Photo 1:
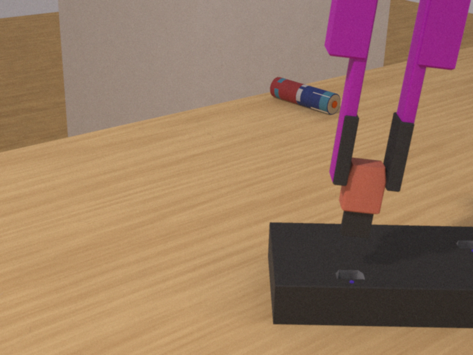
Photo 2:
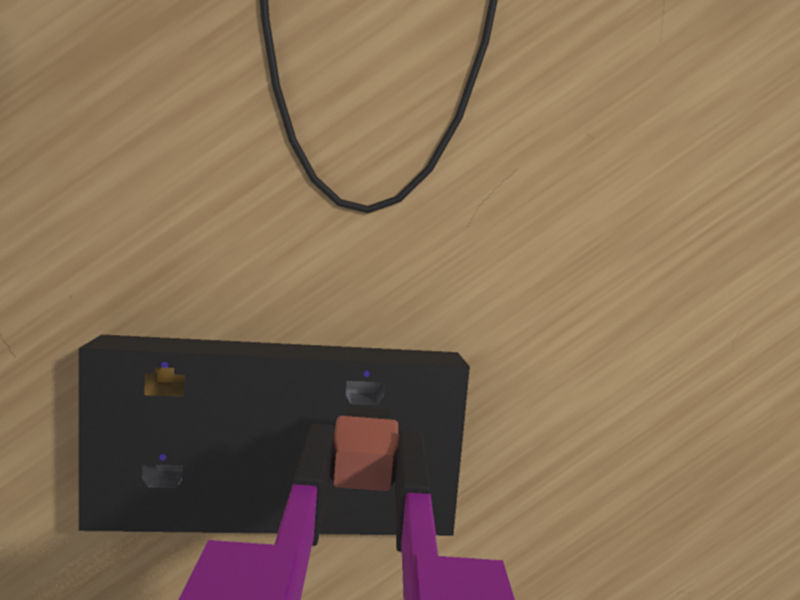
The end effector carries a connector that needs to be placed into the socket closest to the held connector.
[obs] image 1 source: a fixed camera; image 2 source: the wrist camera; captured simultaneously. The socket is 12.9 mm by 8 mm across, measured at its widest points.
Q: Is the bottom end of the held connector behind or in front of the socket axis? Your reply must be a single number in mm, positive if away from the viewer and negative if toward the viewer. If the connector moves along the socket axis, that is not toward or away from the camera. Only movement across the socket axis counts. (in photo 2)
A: 2
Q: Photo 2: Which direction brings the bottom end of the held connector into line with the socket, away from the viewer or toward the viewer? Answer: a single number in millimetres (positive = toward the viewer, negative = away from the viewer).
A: 2
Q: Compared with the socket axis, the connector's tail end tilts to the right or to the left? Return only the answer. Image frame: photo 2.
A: left
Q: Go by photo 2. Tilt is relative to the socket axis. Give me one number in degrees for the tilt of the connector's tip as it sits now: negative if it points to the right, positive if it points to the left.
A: -5.6°
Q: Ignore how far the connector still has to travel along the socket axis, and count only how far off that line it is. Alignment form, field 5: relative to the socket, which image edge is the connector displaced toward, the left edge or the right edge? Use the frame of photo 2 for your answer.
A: Left edge
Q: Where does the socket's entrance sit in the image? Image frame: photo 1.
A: (349, 274)
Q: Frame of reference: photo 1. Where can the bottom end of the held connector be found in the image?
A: (353, 233)
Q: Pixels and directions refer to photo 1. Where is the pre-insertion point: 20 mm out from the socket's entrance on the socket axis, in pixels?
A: (353, 236)
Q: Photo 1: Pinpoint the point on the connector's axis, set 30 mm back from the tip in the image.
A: (365, 172)
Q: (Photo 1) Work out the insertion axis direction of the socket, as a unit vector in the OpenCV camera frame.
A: [-0.03, 0.91, 0.41]
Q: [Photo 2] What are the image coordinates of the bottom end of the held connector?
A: (367, 419)
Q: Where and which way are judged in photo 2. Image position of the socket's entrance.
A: (365, 393)
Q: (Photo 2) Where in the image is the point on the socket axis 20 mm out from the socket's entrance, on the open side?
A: (369, 413)
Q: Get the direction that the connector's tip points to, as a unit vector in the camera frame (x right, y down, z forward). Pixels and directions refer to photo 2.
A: [-0.02, -0.19, 0.98]
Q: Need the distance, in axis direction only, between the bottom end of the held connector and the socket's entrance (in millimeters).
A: 21 mm
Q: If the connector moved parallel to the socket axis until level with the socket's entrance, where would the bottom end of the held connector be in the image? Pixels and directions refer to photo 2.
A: (363, 398)
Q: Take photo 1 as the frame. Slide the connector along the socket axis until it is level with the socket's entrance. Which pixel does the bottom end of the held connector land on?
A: (349, 272)
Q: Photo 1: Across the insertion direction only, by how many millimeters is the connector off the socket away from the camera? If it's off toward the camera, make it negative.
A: +2 mm
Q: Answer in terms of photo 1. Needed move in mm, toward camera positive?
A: 2 mm
